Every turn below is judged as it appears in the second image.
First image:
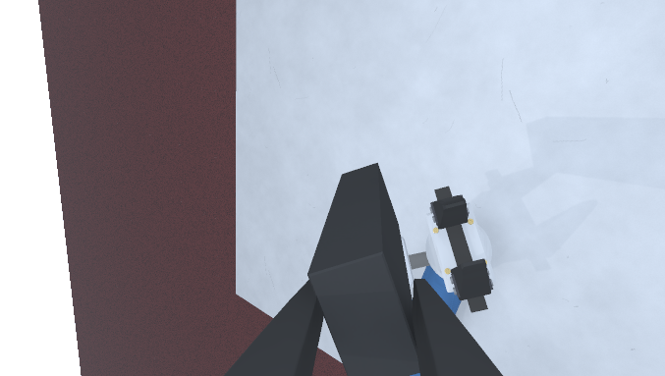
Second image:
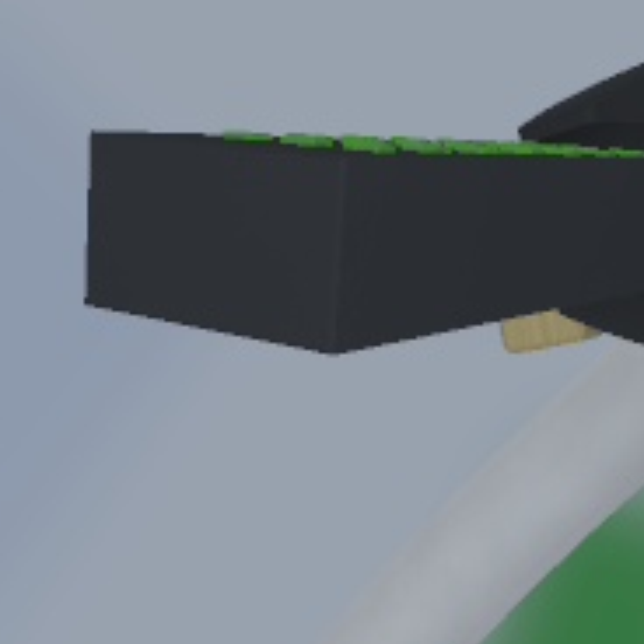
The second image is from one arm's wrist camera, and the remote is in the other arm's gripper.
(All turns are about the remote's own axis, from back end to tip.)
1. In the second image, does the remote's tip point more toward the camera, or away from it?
toward
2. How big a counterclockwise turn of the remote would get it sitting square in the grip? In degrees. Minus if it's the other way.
+20
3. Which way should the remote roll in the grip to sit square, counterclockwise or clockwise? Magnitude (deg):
counterclockwise, 20°
